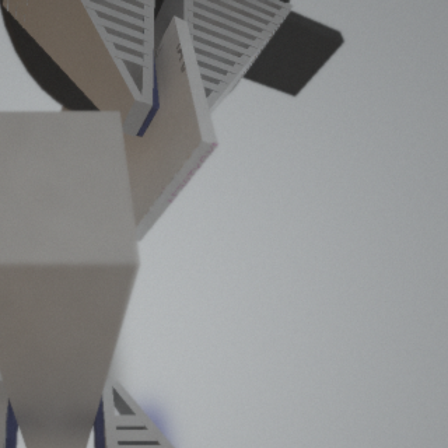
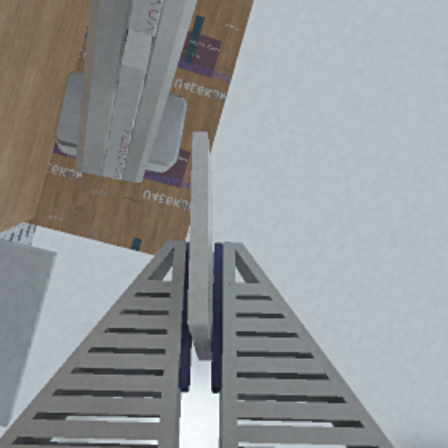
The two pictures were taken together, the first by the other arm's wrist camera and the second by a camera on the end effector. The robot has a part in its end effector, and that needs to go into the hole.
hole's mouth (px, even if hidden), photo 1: [57, 212]
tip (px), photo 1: [166, 198]
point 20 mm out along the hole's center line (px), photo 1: [58, 146]
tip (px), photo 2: [203, 165]
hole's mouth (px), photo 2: [119, 135]
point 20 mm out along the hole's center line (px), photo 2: [105, 203]
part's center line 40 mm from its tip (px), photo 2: [202, 328]
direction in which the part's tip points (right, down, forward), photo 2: [0.00, -0.82, 0.58]
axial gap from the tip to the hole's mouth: 4.5 mm
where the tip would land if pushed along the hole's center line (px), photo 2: [204, 151]
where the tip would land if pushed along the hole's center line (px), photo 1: [169, 215]
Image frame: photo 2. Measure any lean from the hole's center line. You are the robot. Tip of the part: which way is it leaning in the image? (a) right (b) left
b
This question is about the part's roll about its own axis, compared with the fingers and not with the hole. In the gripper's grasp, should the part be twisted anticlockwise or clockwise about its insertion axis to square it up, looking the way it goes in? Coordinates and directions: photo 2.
Clockwise
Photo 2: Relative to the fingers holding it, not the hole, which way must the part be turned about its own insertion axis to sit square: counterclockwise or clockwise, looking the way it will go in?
Clockwise
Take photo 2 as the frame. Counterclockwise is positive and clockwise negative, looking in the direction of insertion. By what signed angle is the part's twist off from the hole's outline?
+20°
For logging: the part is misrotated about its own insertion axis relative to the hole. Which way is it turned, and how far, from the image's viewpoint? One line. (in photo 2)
counterclockwise 20 degrees
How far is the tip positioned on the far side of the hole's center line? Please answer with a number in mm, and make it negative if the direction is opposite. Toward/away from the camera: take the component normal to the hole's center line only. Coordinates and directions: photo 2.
2.1
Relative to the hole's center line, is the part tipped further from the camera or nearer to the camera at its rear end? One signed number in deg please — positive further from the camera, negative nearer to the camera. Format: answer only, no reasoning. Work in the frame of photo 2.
1
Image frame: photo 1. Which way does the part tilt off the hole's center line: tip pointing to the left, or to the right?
left
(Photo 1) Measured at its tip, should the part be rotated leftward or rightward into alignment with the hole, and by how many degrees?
Rightward, 2°
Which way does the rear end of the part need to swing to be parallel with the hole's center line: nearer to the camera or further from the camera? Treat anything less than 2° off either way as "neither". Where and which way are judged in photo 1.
neither
